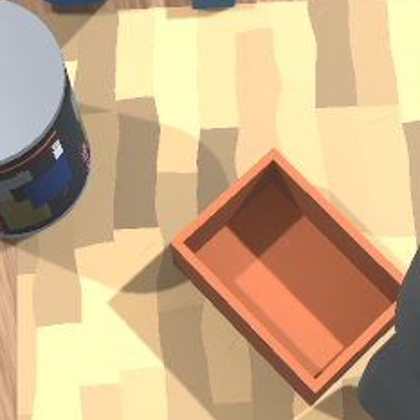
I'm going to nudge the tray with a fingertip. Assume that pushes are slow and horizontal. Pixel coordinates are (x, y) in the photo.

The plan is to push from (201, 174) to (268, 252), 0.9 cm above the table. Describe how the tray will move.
It slides along with almost no turn.
